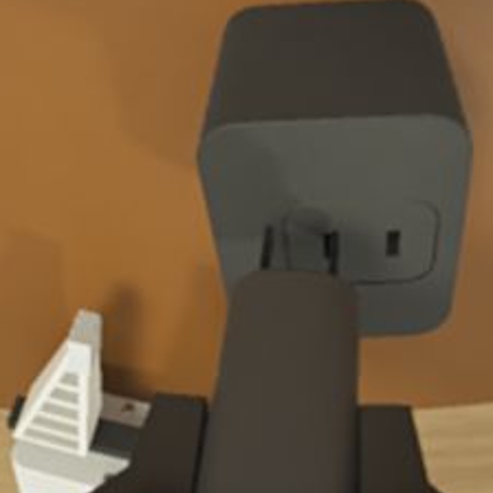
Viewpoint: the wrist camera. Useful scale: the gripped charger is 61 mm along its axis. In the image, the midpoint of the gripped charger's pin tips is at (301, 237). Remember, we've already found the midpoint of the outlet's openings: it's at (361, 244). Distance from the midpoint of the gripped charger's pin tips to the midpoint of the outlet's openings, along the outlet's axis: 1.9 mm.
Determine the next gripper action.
Swing the gripped charger's rear end 2.7 degrees to the right and 2.6 degrees toward the viewer, pivoting on its tip. Twist it 6.2 degrees anticlockwise, as seen from its rear end. Move the gripped charger 11.7 mm to the right and 4.4 mm away from the viewer. Then slide it straight in.
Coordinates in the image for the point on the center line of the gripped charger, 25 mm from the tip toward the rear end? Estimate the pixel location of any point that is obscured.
(291, 347)
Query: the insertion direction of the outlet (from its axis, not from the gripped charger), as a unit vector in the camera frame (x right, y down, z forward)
[0.08, -0.63, 0.77]
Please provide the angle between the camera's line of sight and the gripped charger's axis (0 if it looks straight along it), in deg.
49.3 degrees
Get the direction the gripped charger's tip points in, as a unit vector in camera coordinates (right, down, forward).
[0.12, -0.66, 0.74]
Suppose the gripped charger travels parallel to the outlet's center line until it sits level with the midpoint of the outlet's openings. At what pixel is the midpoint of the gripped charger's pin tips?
(302, 230)
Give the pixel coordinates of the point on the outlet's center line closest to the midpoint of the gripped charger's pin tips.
(361, 251)
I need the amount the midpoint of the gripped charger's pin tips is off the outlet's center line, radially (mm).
12.5 mm
